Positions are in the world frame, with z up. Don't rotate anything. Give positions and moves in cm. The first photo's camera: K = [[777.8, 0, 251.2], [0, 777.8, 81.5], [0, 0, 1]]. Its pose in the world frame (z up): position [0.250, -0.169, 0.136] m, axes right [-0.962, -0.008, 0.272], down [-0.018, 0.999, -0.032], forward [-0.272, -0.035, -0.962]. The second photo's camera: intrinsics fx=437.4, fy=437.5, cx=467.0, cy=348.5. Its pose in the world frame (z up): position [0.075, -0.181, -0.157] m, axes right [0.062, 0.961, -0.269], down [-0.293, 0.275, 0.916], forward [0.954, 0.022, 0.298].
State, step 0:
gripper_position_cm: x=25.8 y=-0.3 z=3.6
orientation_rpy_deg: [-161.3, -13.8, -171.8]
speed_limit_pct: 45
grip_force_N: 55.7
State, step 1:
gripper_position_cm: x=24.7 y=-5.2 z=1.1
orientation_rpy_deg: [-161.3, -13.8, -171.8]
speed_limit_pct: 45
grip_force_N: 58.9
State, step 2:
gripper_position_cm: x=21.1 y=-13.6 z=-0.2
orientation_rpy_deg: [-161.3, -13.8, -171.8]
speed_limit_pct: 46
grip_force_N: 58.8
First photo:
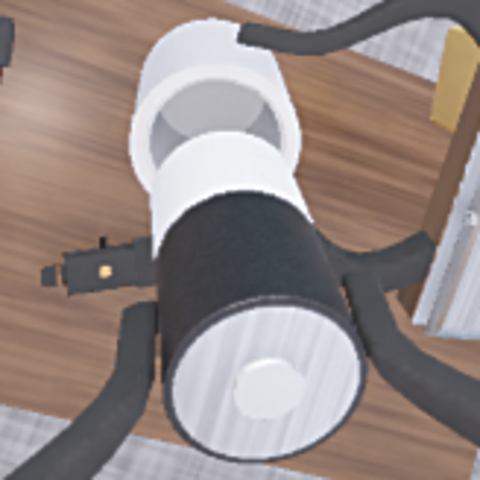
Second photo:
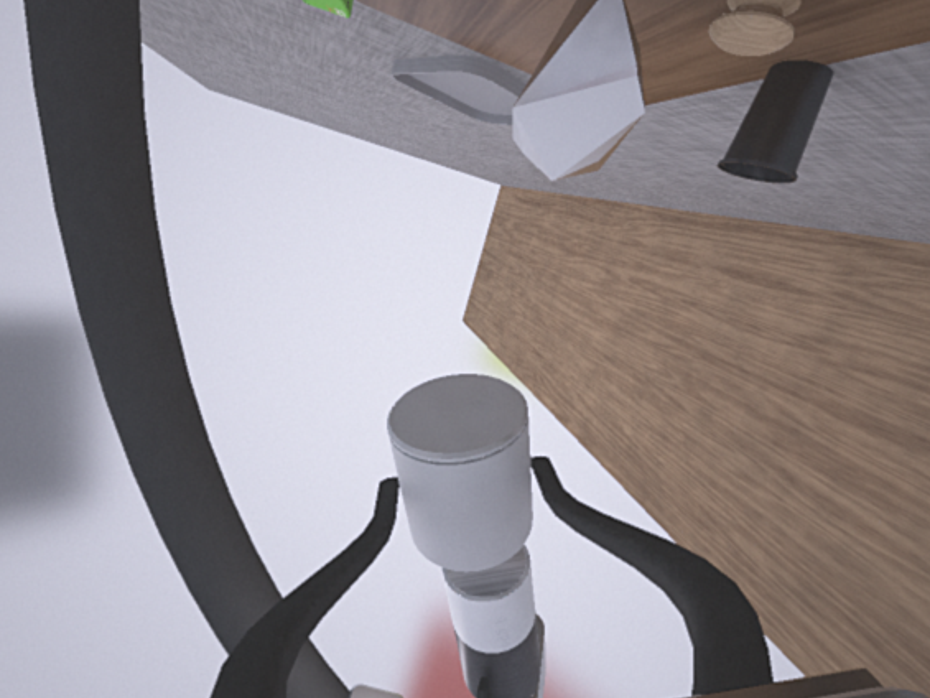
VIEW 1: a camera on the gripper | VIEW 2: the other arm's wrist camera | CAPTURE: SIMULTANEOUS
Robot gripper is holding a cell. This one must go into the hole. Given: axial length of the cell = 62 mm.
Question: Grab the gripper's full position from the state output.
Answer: x=21.1 y=-13.6 z=-0.2
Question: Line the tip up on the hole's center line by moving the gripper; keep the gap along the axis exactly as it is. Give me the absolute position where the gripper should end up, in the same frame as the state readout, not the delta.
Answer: x=21.2 y=-13.9 z=-0.1
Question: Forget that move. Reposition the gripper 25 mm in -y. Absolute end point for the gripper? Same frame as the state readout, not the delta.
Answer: x=21.1 y=-16.1 z=-0.2
